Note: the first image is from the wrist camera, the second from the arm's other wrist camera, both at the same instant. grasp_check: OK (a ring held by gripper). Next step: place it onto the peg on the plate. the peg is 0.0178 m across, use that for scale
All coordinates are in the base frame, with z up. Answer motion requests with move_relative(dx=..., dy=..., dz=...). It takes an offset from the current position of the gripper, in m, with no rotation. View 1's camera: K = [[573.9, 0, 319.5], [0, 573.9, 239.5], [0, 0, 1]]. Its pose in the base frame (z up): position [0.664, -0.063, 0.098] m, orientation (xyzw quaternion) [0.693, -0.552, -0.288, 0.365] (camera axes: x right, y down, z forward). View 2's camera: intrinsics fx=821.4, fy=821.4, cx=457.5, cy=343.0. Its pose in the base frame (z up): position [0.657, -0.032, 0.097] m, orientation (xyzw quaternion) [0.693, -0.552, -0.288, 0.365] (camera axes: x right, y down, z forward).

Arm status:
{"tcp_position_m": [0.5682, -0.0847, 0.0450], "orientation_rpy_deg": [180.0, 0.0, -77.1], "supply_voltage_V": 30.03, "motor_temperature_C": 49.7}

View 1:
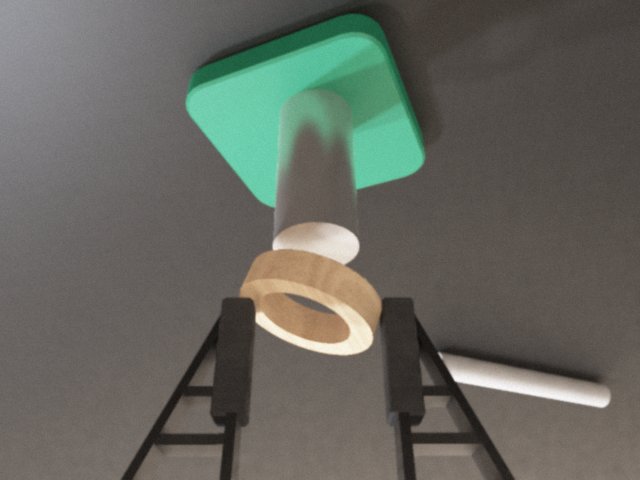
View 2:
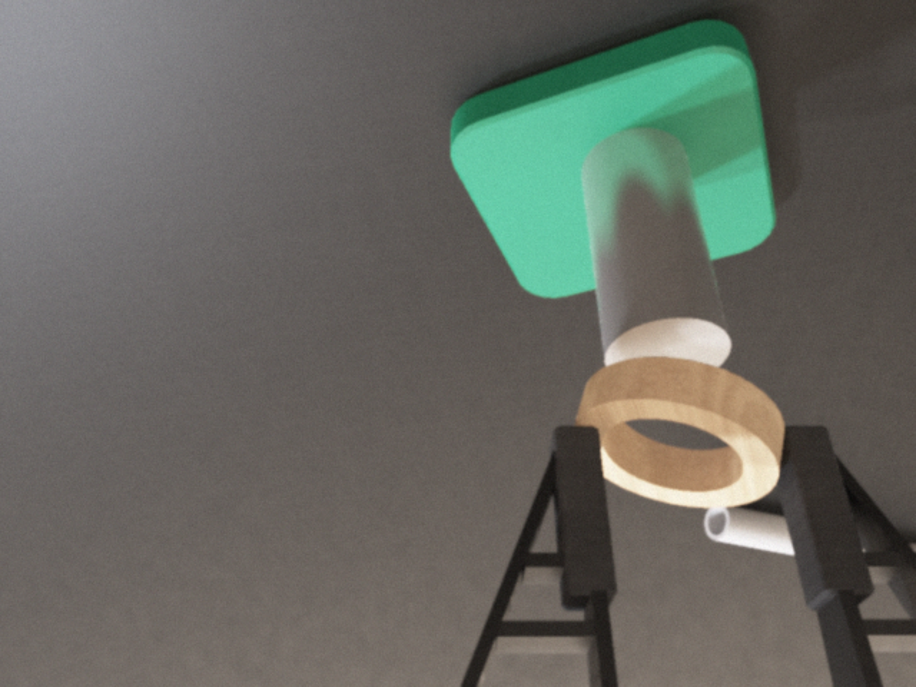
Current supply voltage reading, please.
30.03 V
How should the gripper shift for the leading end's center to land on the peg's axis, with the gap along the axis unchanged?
move_relative(dx=-0.0010, dy=-0.0002, dz=0.0000)
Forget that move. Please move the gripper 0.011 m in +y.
move_relative(dx=0.0000, dy=0.0110, dz=0.0000)
